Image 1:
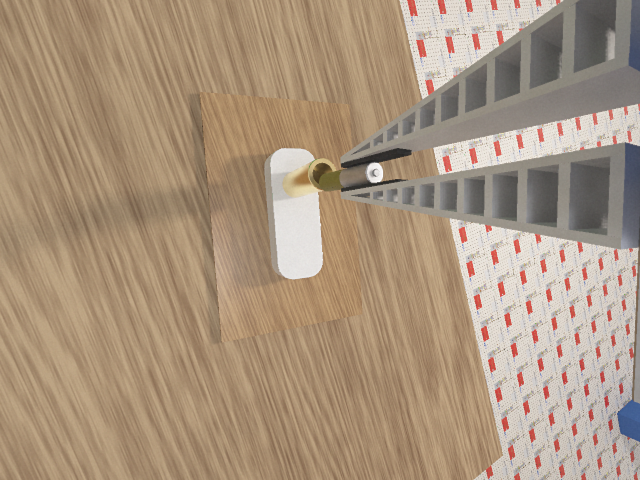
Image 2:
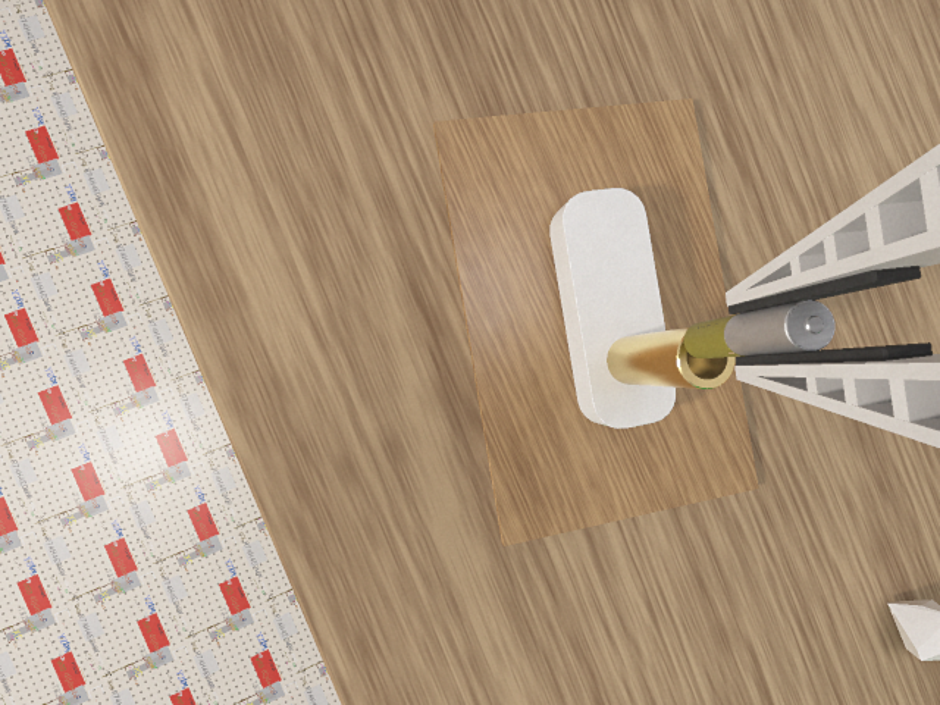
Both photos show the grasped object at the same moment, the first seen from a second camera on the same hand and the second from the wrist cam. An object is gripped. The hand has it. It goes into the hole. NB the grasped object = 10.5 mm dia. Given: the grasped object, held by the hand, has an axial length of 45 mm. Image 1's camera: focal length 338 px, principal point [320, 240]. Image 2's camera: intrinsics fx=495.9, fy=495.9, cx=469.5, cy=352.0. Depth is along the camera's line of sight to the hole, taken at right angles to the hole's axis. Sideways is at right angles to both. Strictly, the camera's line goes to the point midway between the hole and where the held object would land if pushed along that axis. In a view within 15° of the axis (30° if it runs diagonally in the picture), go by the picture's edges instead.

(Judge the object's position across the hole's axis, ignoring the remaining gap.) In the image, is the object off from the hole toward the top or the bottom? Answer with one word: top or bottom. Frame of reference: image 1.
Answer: bottom
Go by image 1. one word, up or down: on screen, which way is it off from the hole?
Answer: down
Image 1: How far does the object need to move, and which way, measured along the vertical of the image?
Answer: 5 mm toward the top
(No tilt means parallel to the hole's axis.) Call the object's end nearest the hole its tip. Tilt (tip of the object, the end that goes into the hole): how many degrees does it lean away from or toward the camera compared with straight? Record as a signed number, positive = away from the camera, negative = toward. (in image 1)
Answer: -5°
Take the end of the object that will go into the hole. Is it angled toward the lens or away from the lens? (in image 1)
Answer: Toward the lens
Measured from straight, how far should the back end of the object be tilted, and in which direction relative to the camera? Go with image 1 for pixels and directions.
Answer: 5°, toward the camera
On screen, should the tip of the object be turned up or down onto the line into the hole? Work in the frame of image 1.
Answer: down
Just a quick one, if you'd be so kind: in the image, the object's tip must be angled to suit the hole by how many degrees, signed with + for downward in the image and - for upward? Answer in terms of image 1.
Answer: +3°
